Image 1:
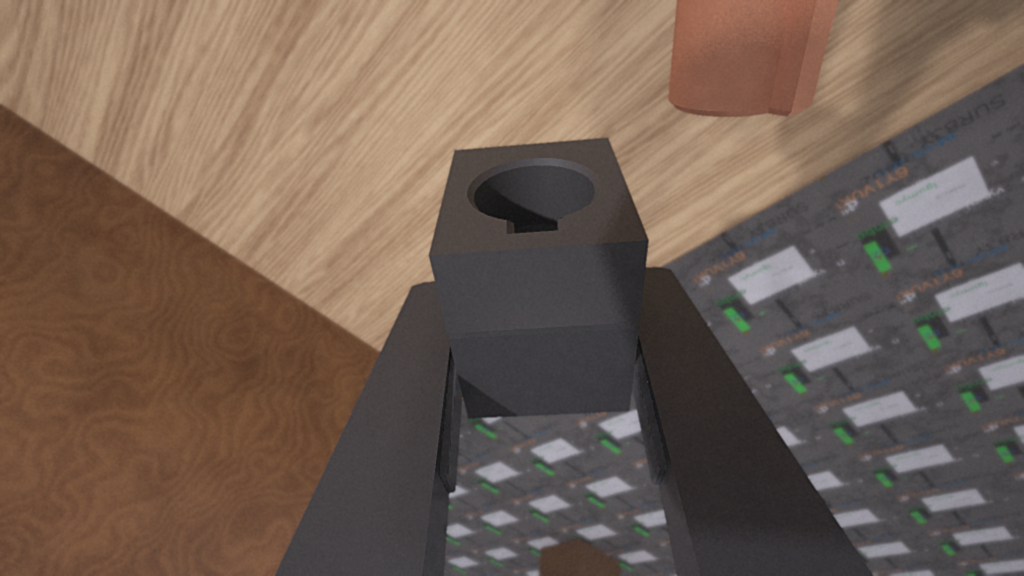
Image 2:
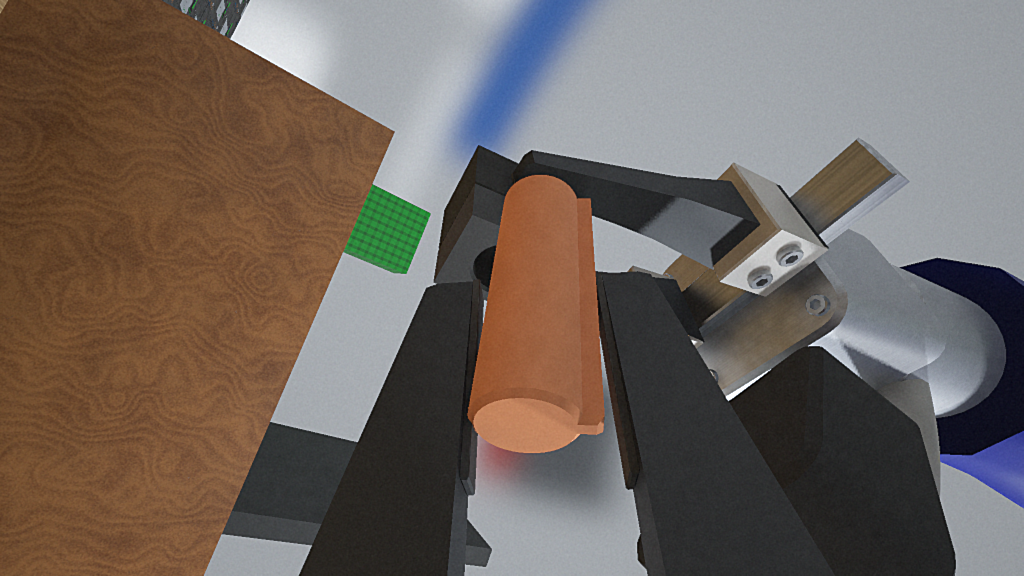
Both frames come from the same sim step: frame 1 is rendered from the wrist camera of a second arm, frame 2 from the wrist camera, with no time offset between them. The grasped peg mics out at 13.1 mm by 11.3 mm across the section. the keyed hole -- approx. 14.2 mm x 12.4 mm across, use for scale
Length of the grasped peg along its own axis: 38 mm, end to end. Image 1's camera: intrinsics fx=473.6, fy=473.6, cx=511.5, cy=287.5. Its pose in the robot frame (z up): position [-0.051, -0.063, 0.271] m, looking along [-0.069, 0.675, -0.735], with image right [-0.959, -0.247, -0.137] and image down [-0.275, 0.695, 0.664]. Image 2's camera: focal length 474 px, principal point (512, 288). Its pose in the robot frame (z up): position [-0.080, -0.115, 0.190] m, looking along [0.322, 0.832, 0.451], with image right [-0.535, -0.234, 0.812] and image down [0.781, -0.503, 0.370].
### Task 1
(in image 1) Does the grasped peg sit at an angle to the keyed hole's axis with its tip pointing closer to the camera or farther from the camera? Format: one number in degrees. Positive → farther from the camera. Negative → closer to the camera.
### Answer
-6

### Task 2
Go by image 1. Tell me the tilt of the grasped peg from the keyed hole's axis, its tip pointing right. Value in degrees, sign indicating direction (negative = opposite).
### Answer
1

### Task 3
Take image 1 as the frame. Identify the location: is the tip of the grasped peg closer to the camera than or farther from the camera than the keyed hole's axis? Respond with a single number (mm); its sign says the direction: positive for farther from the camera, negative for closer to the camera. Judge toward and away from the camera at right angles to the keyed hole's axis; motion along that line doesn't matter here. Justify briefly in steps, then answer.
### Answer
Image 1: tip at (726, 104), keyed hole at (533, 186)
Image 2: tip at (540, 205), keyed hole at (505, 271)
Let g be the gap along the axis, d the offset away from image 1's camera, and s the offset to the right in image 1
s ≈ 18.4 mm
In image 1 it looks 6.5 mm out along the axis: 0.89 g + 0.45 d - 0.1 s = 6.5
In image 2 it looks -10.1 mm out along the axis: 0.7 g - 0.45 d - 0.56 s = -10.1
Solving: g = 5.4 mm, d = 7.9 mm
Answer: 7.9

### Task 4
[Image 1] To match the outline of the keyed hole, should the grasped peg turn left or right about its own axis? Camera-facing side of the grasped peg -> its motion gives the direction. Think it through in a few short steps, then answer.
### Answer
Across its tip, its midline runs from (680, 96) to (782, 113)
Matched to the keyed hole, that would run from (707, 91) to (751, 118)
So it's rolled about 32° right
Answer: Left

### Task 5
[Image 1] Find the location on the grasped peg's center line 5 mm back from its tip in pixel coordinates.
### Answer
(735, 47)

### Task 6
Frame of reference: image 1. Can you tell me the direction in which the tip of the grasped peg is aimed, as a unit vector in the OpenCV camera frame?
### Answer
[0.09, 0.83, 0.55]

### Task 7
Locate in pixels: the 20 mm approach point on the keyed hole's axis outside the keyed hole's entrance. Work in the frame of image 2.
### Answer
(505, 357)

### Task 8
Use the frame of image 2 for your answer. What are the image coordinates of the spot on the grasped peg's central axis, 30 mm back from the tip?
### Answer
(529, 361)

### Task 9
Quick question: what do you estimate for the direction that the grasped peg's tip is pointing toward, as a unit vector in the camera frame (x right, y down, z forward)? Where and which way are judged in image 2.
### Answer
[0.08, -0.69, 0.72]

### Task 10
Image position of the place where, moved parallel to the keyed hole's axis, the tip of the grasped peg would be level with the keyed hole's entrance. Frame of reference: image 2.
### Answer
(539, 185)

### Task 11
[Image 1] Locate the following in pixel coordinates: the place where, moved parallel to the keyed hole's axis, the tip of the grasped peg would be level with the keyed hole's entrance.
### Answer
(717, 154)
